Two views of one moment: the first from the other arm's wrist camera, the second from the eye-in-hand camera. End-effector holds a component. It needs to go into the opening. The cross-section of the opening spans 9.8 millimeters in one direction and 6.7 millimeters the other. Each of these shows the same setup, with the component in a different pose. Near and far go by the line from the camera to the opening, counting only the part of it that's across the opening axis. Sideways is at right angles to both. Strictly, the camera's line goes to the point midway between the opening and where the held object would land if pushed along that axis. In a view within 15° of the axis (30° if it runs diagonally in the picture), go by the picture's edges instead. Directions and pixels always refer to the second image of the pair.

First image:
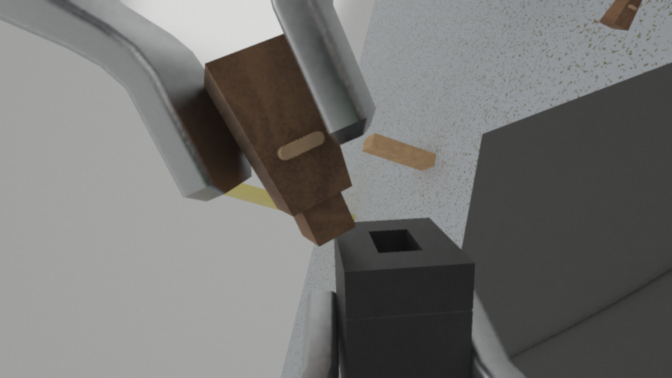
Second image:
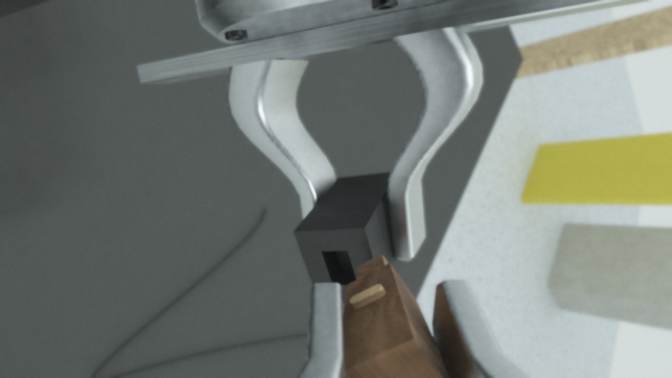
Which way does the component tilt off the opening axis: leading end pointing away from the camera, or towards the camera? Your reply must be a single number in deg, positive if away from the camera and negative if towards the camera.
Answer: 10

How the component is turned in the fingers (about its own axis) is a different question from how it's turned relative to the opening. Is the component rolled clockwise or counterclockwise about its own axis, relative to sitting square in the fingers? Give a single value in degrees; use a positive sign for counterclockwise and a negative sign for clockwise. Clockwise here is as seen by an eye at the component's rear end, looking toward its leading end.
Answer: 31

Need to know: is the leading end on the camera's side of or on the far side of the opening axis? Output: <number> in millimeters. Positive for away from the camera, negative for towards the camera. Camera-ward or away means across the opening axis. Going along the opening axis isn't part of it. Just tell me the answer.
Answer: -5.8

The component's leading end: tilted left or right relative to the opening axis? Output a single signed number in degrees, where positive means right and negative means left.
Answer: -20
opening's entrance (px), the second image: (339, 268)
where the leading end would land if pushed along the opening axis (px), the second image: (382, 269)
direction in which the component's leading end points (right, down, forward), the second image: [-0.01, -0.44, 0.90]

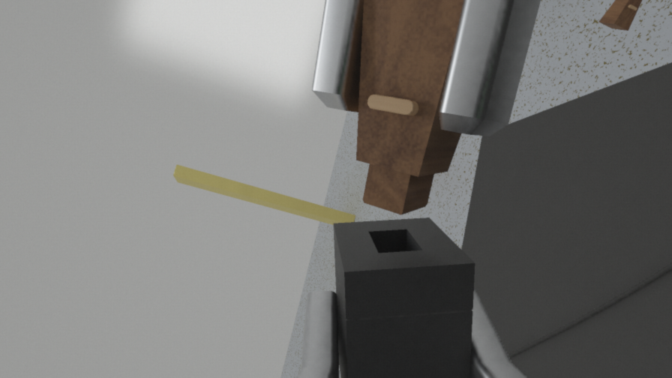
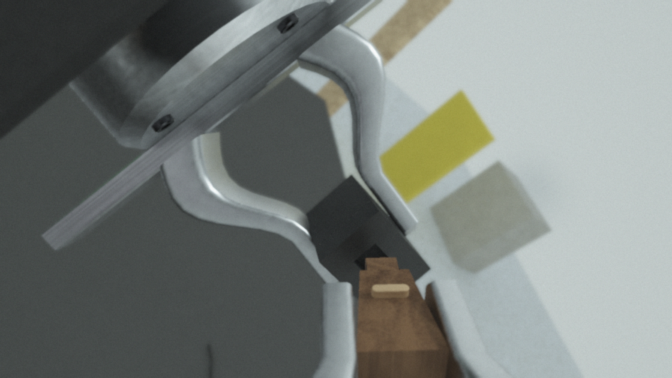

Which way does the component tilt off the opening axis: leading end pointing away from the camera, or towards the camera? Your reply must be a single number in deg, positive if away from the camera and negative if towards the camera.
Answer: -3

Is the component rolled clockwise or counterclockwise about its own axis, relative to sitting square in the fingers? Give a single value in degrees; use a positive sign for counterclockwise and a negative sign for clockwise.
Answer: 0

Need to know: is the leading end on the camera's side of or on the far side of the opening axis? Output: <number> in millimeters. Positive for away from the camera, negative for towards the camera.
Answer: -1.8

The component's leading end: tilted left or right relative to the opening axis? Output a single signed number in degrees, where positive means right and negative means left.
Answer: 12
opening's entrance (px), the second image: (377, 265)
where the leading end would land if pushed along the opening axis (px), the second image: (372, 260)
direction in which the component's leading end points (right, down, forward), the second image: [-0.01, -0.44, 0.90]

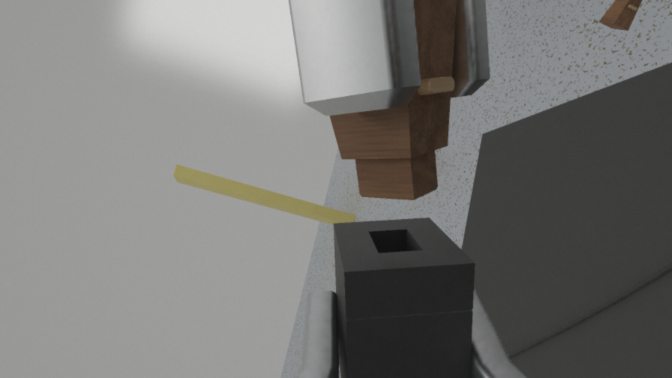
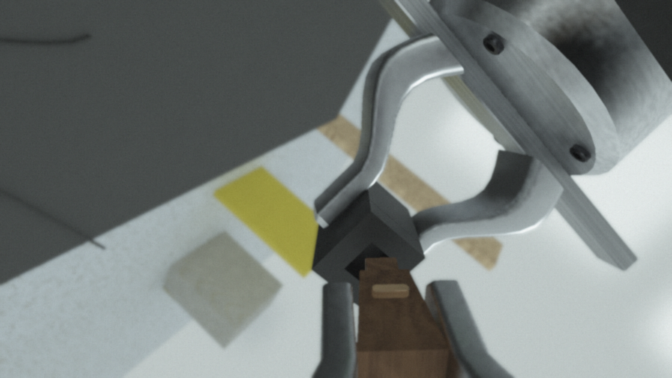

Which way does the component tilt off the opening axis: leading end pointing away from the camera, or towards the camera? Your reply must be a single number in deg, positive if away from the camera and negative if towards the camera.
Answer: -6

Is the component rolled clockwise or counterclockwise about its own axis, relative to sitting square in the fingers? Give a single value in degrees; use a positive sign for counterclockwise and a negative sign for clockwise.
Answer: 0

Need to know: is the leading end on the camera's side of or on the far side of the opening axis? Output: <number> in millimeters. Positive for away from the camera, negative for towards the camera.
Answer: -2.2

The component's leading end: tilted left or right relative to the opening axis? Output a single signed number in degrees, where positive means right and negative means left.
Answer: -2
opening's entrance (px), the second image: (367, 264)
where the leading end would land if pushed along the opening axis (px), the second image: (377, 255)
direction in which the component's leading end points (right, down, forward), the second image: [-0.01, -0.44, 0.90]

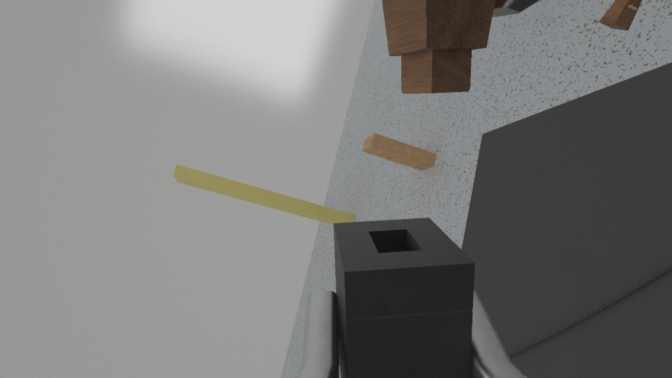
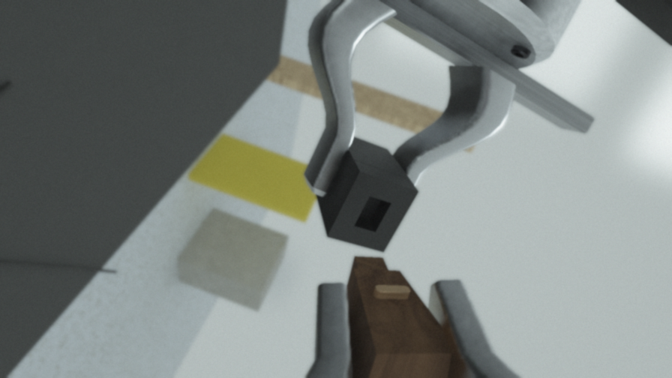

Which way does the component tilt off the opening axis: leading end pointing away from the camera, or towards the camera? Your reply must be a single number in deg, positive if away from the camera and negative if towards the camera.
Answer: 0

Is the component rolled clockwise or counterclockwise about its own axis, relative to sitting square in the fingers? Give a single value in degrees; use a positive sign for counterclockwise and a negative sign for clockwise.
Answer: -12

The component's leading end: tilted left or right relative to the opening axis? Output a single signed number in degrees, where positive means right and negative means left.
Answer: 0
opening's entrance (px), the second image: (372, 214)
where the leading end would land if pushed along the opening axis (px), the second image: (343, 217)
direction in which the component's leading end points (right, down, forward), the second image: [-0.17, -0.47, 0.87]

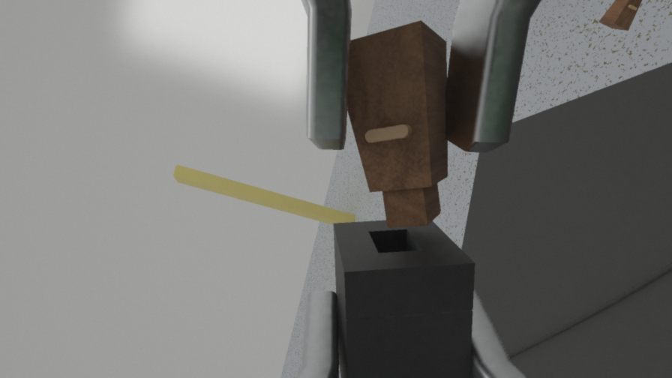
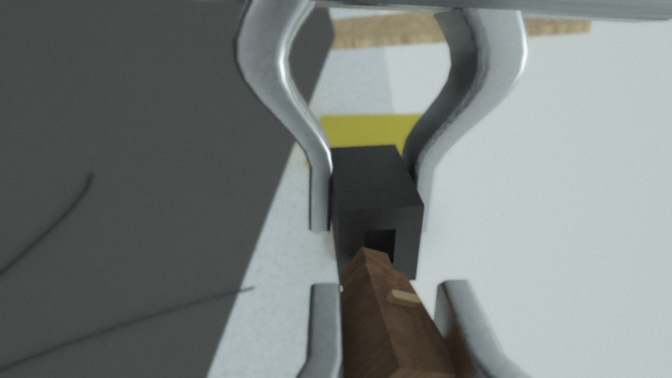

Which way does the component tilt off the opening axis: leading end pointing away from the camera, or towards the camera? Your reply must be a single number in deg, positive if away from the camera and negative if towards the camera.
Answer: -9

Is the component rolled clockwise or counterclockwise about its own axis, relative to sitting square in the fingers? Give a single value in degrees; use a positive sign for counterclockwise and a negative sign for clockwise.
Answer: -31

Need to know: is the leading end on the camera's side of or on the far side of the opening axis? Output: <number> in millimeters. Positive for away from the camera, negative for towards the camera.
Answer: 1.1

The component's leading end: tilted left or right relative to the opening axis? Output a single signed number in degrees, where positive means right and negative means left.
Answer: -4
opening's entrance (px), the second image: (379, 247)
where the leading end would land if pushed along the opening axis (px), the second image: (361, 255)
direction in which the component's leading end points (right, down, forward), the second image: [-0.18, -0.63, 0.75]

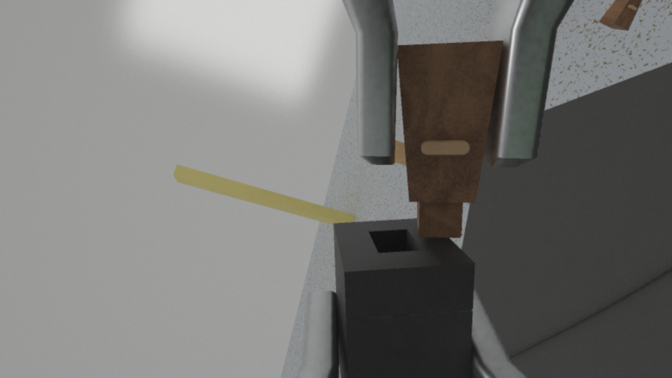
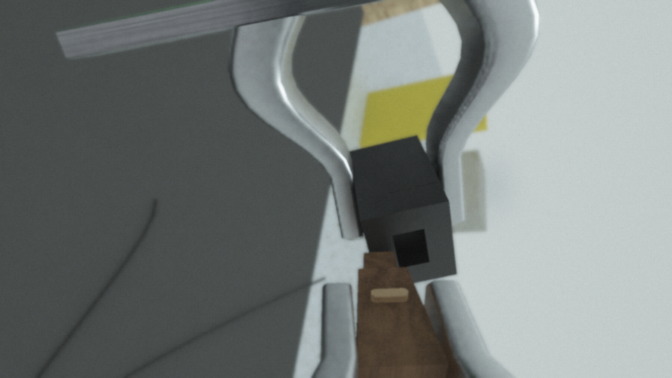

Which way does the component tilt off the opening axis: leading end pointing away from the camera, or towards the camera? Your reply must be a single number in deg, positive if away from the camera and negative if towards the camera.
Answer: -1

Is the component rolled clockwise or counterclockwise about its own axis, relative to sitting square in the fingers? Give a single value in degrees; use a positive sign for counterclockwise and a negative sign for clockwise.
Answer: -1

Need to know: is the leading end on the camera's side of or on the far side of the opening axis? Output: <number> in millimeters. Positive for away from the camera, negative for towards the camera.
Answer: 2.5

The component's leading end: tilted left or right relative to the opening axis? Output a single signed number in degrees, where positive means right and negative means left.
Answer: 1
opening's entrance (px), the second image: (411, 249)
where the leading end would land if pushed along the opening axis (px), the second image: (377, 265)
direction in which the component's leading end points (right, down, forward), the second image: [-0.04, -0.56, 0.83]
